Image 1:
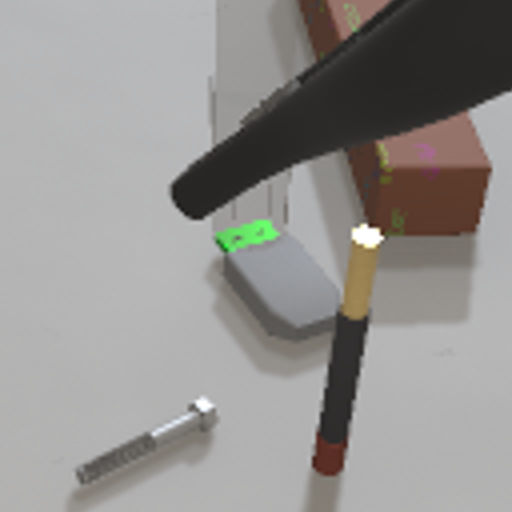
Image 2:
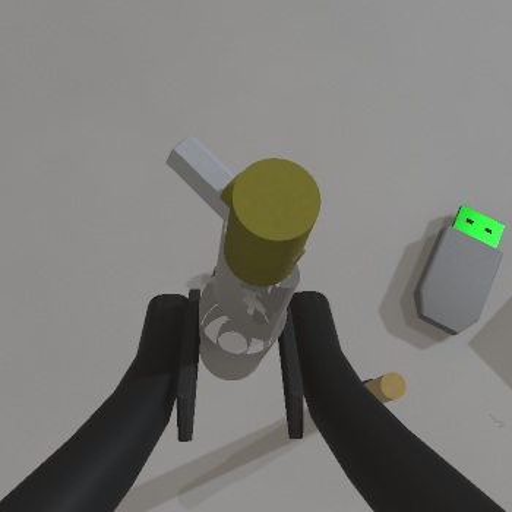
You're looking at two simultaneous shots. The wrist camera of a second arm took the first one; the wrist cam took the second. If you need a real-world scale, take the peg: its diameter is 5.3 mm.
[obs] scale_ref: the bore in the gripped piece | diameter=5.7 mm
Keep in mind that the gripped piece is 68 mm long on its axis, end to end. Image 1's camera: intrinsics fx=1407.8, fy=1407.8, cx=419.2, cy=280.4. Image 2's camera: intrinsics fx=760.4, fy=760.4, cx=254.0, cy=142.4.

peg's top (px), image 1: (367, 236)
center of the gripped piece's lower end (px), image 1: (250, 229)
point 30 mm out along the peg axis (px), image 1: (390, 99)
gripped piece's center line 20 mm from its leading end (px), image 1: (253, 122)
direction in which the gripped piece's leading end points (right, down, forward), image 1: [-0.10, 0.77, 0.63]
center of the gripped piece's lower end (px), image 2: (231, 347)
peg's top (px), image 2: (393, 385)
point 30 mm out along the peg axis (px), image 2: (439, 367)
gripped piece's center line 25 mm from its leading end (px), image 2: (242, 311)
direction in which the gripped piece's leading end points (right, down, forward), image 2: [-0.09, 0.45, 0.89]
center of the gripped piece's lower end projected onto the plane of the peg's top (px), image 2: (225, 362)
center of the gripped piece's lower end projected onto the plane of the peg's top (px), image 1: (240, 327)
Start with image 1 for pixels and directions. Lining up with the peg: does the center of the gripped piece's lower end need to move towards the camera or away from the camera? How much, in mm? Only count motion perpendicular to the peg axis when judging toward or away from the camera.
away, 29 mm
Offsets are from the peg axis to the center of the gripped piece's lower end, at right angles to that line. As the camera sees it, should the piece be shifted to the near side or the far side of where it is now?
the far side
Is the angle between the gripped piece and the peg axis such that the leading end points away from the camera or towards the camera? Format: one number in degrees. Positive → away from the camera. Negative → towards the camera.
-2
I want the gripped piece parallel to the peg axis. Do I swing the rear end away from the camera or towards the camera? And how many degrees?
towards, 2°
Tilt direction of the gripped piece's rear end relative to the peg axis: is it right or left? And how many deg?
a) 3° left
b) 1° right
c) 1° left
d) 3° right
a
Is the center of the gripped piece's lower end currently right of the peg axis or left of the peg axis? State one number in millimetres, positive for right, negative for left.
-20
